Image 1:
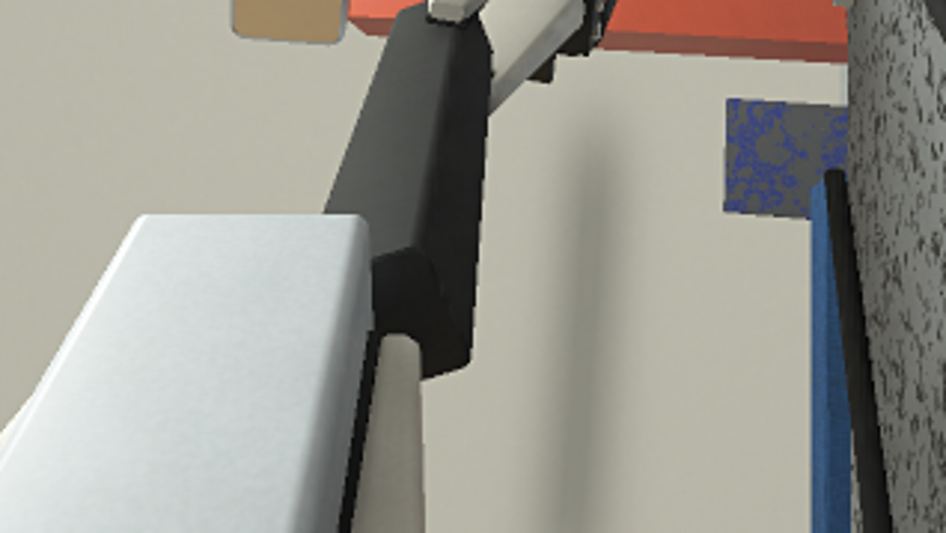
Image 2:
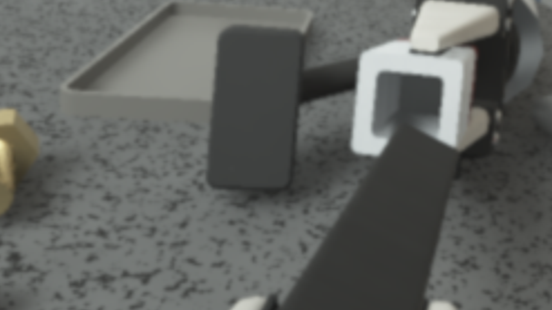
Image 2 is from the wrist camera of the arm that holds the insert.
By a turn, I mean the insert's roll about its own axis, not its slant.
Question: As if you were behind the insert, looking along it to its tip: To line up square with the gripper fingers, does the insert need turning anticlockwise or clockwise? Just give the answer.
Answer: anticlockwise
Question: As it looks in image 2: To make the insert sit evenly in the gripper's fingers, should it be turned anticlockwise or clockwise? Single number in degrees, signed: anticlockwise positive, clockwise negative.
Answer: 26
